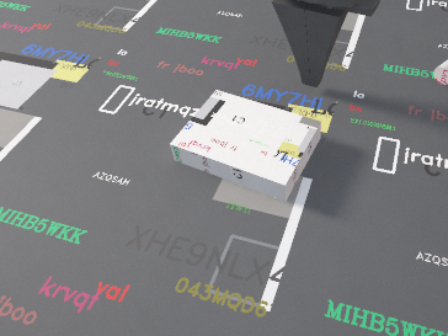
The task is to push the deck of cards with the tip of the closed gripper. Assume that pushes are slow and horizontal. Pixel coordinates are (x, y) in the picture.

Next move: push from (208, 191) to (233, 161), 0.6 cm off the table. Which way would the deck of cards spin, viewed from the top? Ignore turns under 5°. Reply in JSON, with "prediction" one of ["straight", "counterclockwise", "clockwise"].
{"prediction": "straight"}
